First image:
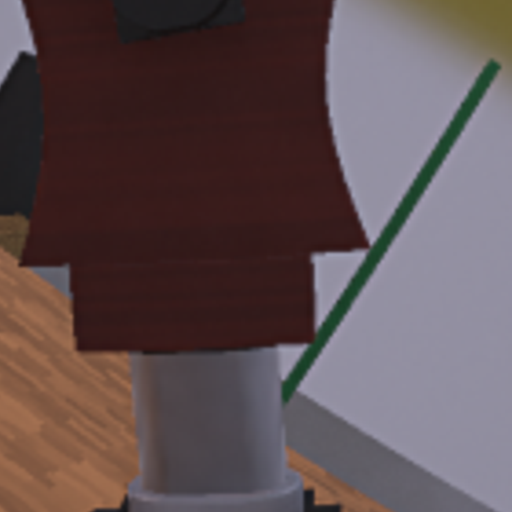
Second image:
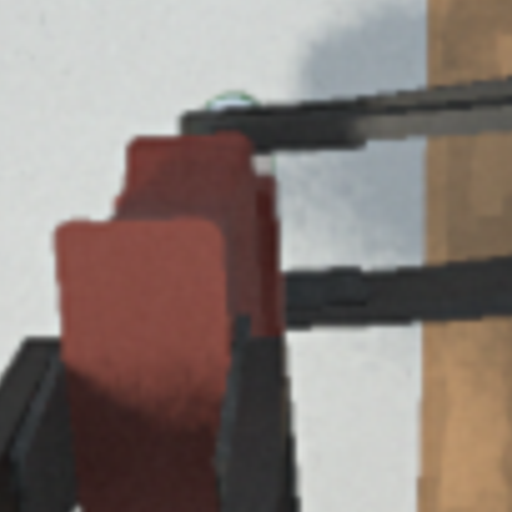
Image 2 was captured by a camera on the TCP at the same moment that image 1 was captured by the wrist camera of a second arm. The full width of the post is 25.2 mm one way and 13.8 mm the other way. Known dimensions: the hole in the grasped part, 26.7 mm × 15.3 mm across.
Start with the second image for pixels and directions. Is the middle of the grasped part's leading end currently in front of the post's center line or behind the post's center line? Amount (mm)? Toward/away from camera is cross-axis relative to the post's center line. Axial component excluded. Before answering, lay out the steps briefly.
The second image: leading end at (207, 276), post at (186, 277)
The first image: leading end at (203, 335), post at (202, 344)
Let g be the gap along the axis, d the offset away from the second image's camera, and s the offset to the right in the second image
s ≈ 3.4 mm
In the second image it looks -1.4 mm out along the axis: 0.34 g + 0.94 d - 0.02 s = -1.4
In the first image it looks 1.5 mm out along the axis: 0.98 g + 0.09 d - 0.16 s = 1.5
Solving: g = 2.3 mm, d = -2.2 mm
Answer: 2.2 mm in front

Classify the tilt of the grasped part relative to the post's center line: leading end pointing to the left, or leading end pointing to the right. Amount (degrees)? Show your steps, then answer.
Leading end at (207, 276)
50 mm back along its center line: (165, 394)
If it were straight, that would be at (166, 394)
The difference has a component of 0.9 px to the left
At about 7.77 px/mm, that's 0.9 / 7.77 = 0.1 mm
Its back end leans asin(0.1 / 50) = 0° that way
Answer: 0 deg

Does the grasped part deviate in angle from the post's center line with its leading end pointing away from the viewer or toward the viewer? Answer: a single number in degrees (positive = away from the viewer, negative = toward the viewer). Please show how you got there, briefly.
Leading end at (207, 276)
50 mm back along its center line: (165, 394)
If it were straight, that would be at (166, 394)
The difference has a component of 0.2 px toward the viewer
At about 6.72 px/mm, that's 0.2 / 6.72 = 0.0 mm
Its back end leans asin(0.0 / 50) = 0° that way
Answer: 0

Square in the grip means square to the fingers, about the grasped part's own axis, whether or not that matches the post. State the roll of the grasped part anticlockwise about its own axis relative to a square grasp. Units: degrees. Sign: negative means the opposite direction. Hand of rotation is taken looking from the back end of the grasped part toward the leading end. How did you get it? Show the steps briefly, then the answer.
Across its leading end, its midline runs from (133, 276) to (282, 275)
Square in the fingers, that would run from (133, 276) to (282, 275)
So it's rolled about 0°
Answer: 0
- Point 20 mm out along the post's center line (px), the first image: (194, 226)
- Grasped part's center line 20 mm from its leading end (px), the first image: (194, 213)
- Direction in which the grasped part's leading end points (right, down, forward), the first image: [0.07, 0.99, -0.08]
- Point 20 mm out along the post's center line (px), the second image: (170, 316)
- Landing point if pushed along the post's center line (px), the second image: (208, 272)
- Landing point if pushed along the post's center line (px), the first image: (204, 349)

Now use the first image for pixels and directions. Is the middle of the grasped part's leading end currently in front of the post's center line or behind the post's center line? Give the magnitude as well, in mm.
4.0 mm in front
